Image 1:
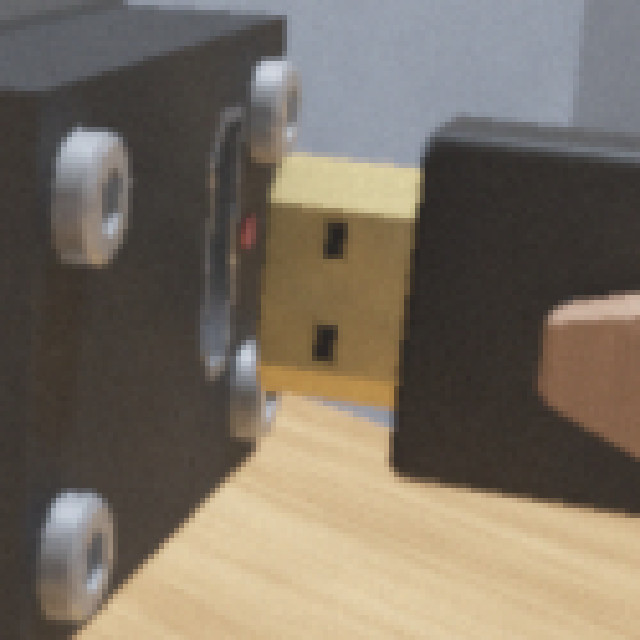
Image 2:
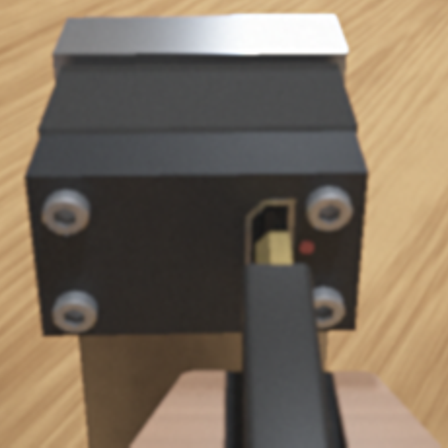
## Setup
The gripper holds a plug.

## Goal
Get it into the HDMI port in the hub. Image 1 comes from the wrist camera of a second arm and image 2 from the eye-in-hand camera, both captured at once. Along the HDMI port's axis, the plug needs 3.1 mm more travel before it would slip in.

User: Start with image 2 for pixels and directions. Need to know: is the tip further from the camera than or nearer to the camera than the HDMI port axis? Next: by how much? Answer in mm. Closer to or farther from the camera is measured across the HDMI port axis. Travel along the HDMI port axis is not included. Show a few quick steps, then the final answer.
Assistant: Image 2: tip at (271, 270), HDMI port at (269, 246)
Image 1: tip at (269, 275), HDMI port at (220, 245)
Let g be the gap along the axis, d the offset away from image 2's camera, and s the offset to the right in image 2
s ≈ 0.0 mm
In image 2 it looks 3.2 mm out along the axis: 0.66 g + 0.75 d = 3.2
In image 1 it looks 3.1 mm out along the axis: 0.97 g + 0.07 d + 0.23 s = 3.1
Solving: g = 3.1 mm, d = 1.6 mm
So: 1.6 mm further
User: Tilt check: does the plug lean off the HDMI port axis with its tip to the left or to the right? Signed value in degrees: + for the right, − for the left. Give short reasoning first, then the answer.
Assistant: Tip at (271, 270)
20 mm back along its center line: (279, 397)
If it were straight, that would be at (284, 394)
The difference has a component of 5.2 px to the left
At about 8.58 px/mm, that's 5.2 / 8.58 = 0.6 mm
Its back end leans asin(0.6 / 20) = 2° that way, so its tip points to the right
So: 2
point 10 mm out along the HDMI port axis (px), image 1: (386, 262)
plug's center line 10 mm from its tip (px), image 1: (435, 298)
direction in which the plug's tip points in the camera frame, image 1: [-0.94, -0.16, 0.30]
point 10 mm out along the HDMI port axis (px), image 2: (274, 299)
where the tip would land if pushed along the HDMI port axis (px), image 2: (269, 255)
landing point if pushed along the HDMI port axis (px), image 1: (219, 270)
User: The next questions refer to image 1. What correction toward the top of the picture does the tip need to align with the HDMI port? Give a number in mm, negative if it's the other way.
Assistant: 1.5
